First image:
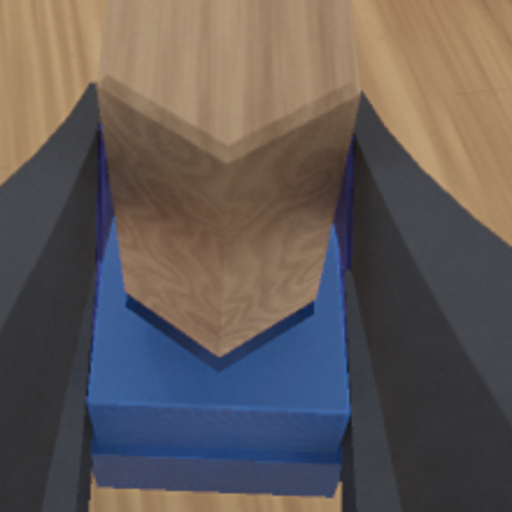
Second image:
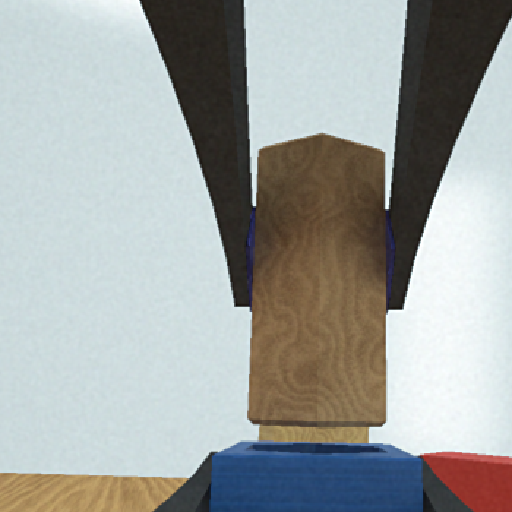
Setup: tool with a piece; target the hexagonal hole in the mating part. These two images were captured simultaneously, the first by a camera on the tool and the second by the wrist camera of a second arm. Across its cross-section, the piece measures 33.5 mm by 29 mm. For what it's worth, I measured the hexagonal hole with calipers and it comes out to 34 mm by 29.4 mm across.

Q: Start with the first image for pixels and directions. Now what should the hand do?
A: It's lined up and straight, so push it straight in.
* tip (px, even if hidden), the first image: (221, 241)
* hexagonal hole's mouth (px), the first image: (220, 253)
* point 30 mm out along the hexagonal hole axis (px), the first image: (223, 167)
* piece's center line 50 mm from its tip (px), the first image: (227, 74)
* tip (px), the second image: (316, 425)
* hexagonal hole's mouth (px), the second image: (316, 448)
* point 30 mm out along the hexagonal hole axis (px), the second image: (318, 312)
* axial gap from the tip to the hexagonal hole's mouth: 4.9 mm
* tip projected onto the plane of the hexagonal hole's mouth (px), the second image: (316, 448)
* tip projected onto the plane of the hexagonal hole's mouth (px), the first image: (220, 253)
